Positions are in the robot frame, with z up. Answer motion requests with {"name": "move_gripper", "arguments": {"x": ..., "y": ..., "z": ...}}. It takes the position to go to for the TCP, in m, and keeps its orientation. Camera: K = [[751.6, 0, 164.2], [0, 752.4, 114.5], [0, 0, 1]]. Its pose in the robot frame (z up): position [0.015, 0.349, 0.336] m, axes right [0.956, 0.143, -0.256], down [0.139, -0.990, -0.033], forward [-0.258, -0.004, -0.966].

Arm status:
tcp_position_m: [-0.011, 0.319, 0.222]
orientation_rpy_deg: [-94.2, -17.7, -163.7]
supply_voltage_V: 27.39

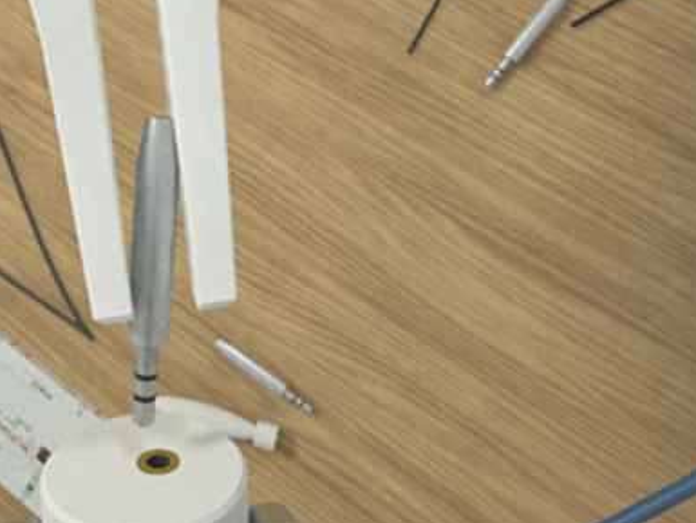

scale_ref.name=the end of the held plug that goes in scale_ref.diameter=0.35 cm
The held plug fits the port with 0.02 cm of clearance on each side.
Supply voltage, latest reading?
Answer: 27.39 V
